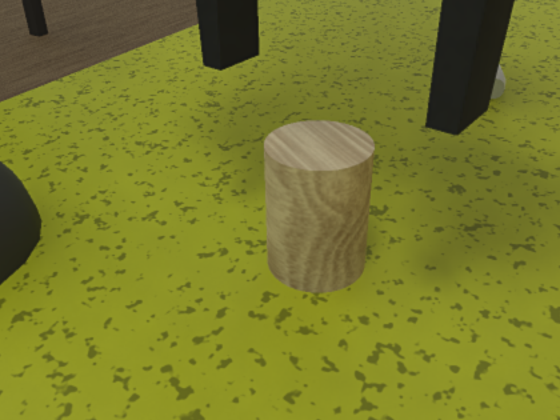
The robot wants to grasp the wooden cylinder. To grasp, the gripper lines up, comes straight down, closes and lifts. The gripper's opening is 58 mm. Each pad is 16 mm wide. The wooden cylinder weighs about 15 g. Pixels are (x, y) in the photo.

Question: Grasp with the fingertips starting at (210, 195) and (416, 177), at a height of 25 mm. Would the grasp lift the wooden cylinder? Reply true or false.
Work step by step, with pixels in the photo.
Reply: Way in: clear.
The fingers overlap it by 14 mm from their tips.
Width at the pads: 28 mm
Once gripped, the pads press on it head-on.
Weight: about 15 g
Center of mass: (317, 205), 2 mm horizontally from the middle of where it's gripped
The pads can hold that.
Answer: true
